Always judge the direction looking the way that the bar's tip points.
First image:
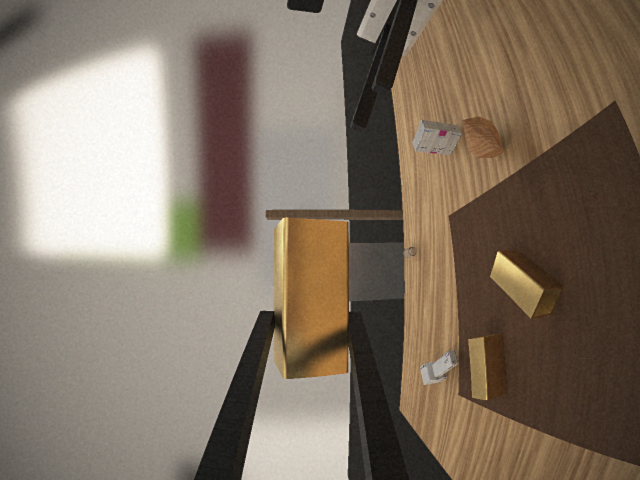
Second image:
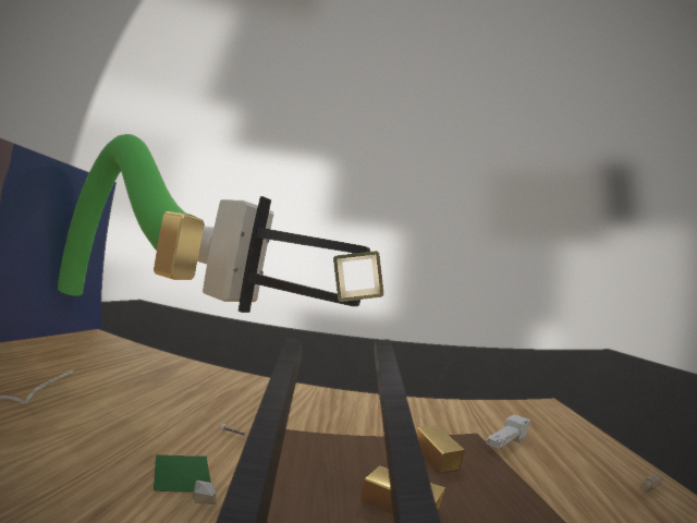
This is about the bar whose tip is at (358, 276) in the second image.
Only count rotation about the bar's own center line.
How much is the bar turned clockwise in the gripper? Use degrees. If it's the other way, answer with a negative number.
17
